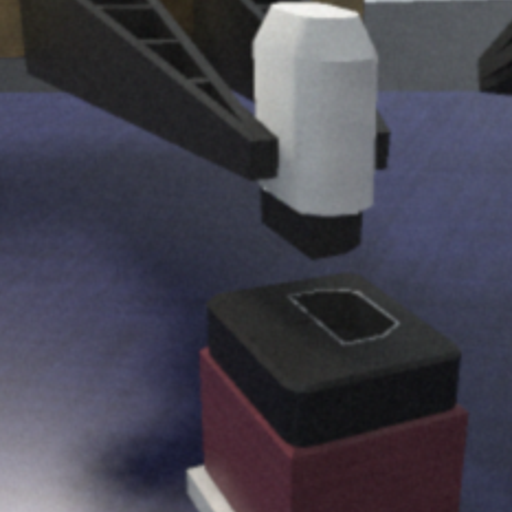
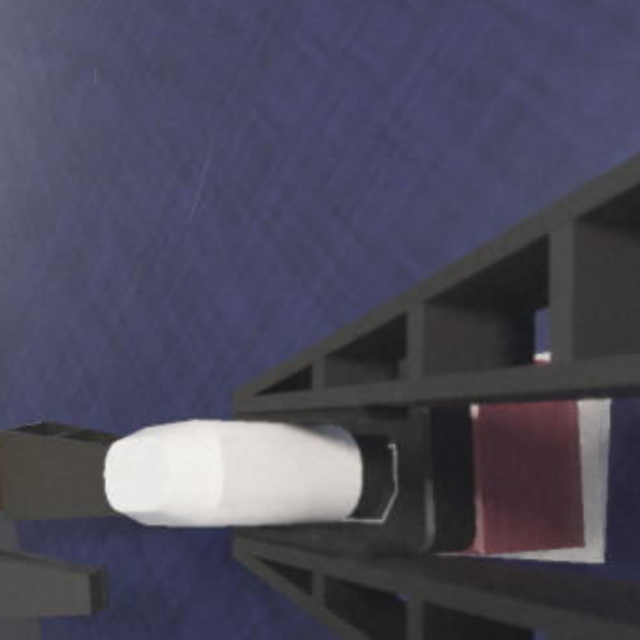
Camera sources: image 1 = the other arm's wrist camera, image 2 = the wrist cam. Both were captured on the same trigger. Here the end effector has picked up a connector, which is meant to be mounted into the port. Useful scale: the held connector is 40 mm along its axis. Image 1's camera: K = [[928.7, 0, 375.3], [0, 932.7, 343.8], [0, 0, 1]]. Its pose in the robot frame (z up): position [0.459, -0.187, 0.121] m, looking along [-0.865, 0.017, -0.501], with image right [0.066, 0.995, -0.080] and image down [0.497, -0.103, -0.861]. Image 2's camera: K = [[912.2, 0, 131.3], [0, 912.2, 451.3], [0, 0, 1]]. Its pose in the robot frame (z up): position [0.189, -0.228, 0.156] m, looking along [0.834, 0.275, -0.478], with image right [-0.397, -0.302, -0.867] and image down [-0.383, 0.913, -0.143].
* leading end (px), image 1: (314, 236)
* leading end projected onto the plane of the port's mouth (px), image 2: (393, 474)
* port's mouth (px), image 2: (350, 484)
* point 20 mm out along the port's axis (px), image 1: (349, 206)
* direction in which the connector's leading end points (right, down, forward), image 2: [0.87, 0.02, 0.49]
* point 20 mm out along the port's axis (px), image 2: (261, 486)
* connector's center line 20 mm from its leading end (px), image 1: (314, 127)
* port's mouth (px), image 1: (346, 312)
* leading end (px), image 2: (343, 475)
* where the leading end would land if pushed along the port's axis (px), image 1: (313, 293)
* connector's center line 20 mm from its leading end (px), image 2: (244, 475)
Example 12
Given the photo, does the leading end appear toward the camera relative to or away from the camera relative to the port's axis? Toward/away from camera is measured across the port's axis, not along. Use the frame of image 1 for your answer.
away
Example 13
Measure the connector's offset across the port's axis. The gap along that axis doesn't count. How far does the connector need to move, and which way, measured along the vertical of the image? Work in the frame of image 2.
1.6 mm toward the bottom
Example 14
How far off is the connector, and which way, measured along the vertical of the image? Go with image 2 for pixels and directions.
1.6 mm toward the top
